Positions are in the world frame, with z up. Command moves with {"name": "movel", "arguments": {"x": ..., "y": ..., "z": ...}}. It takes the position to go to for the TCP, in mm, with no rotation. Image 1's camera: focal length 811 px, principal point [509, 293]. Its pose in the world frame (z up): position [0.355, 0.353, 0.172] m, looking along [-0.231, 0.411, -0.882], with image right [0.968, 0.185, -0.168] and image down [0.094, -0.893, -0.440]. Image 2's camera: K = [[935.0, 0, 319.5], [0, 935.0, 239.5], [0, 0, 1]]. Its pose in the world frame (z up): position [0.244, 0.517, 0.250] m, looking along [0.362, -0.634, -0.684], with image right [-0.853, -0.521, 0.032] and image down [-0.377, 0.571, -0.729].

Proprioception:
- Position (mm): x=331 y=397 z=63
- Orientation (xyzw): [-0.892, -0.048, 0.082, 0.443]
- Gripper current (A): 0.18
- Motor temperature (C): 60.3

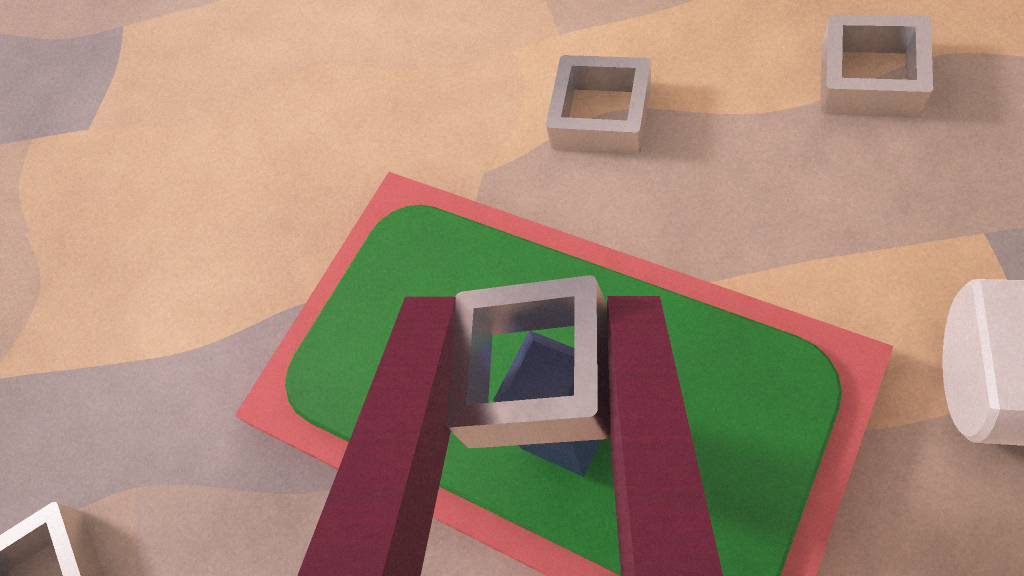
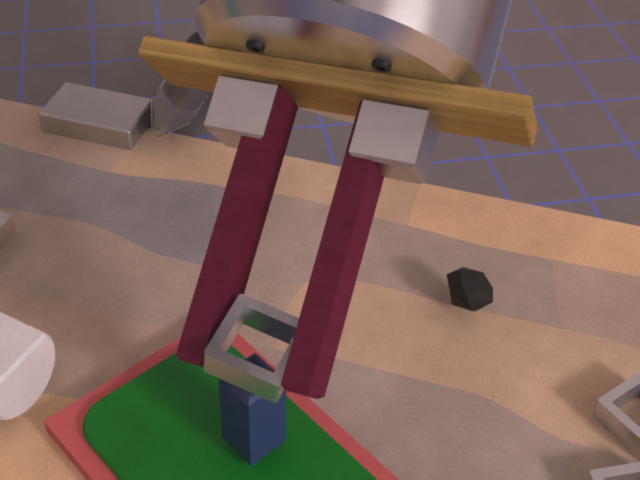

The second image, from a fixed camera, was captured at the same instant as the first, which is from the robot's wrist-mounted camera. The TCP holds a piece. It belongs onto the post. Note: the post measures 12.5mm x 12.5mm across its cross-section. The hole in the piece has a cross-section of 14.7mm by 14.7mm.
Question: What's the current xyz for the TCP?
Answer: x=331 y=397 z=63
